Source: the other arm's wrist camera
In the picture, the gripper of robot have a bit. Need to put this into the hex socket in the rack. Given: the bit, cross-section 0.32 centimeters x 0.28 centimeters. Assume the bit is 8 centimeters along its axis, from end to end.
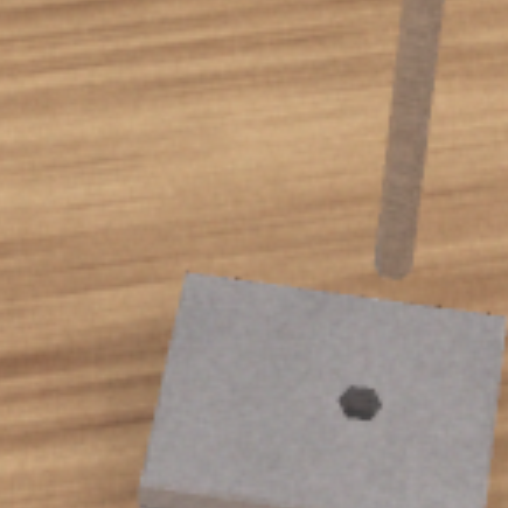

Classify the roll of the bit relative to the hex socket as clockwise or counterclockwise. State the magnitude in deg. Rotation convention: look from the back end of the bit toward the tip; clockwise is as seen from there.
Hard to tell from this view: somewhere between 18° clockwise and 11° counterclockwise. I'd look again from closer, or from another side.

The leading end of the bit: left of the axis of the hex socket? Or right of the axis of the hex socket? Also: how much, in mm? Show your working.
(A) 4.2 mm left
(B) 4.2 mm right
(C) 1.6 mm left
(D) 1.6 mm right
Tip at (392, 269), hex socket at (360, 403)
Gap along the axis ≈ 21.7 mm
Pushed straight in, it lands at (376, 424)
Its miss has a component of 18.1 px right
Scale that way ≈ 11.34 px/mm
Offset = 18.1 / 11.34 = 1.6 mm
=> D

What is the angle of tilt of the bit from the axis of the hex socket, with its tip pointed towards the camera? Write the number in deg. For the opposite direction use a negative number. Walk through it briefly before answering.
Tip at (392, 269)
20 mm back along its center line: (414, 77)
If it were straight, that would be at (409, 106)
The difference has a component of 31.1 px away from the camera
At about 9.45 px/mm, that's 31.1 / 9.45 = 3.3 mm
Its back end leans asin(3.3 / 20) = 9° that way, so its tip points towards the camera
=> 9

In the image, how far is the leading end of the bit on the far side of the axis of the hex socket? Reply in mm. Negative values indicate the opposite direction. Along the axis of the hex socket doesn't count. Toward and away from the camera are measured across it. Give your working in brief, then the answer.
Tip at (392, 269), hex socket at (360, 403)
Gap along the axis ≈ 21.7 mm
Pushed straight in, it lands at (376, 424)
Its miss has a component of 18.8 px towards the camera
Scale that way ≈ 9.15 px/mm
Offset = 18.8 / 9.15 = 2.1 mm
=> -2.1
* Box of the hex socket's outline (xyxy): [338, 386, 382, 420]
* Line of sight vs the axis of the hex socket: 36°
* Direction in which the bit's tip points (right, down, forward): [-0.02, 0.78, 0.62]
